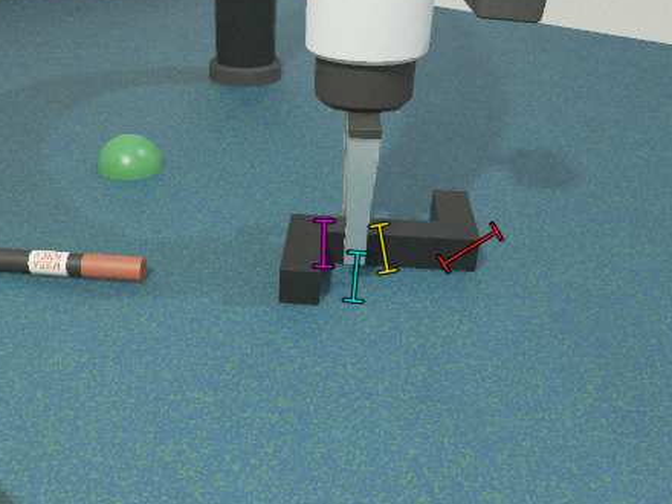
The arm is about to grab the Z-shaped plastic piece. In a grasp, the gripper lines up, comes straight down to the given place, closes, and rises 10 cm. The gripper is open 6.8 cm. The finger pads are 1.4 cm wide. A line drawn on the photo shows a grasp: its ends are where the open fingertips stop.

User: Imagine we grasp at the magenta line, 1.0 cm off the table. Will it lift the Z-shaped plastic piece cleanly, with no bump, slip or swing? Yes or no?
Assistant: No
